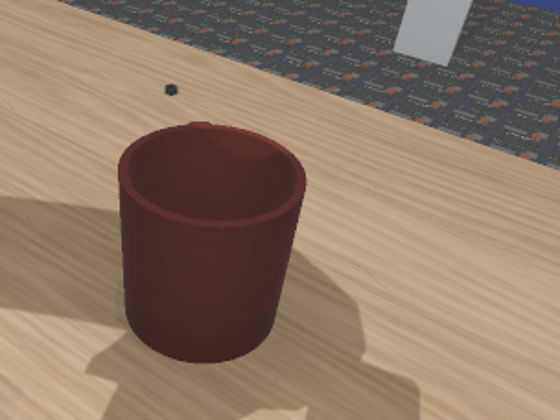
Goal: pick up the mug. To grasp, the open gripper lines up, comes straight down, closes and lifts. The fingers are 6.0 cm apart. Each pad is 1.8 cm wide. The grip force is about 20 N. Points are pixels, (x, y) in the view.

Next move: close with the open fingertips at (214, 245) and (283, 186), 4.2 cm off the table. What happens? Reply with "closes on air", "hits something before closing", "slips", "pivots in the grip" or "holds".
holds
